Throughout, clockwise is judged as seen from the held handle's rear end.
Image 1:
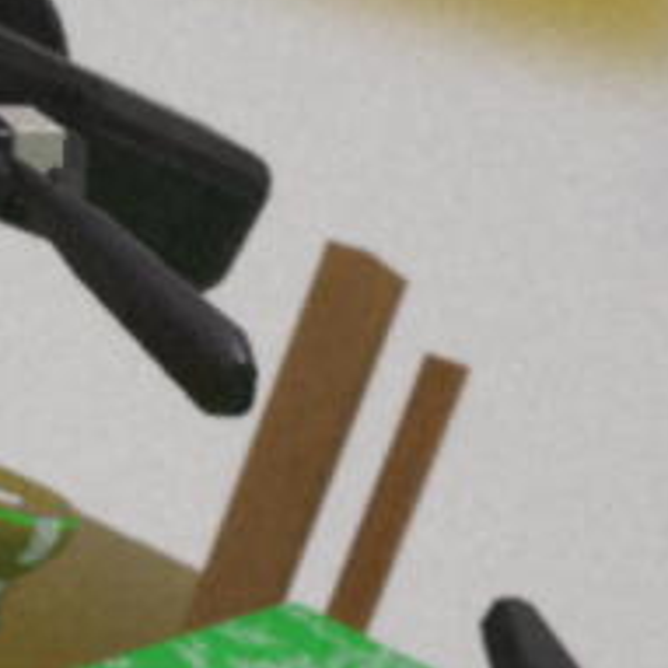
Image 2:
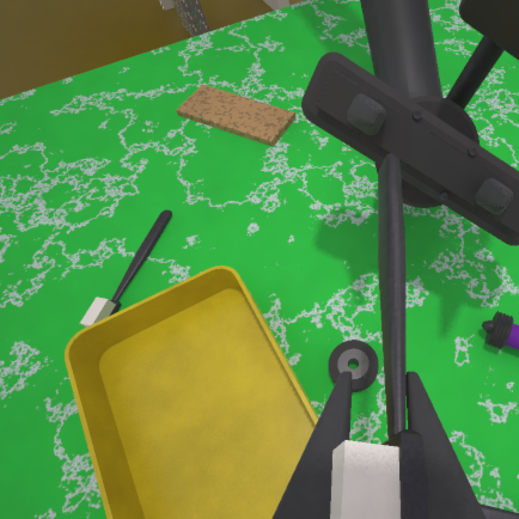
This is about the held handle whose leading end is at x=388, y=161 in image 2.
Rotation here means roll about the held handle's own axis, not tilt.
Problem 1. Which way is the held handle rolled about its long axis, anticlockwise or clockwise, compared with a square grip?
clockwise
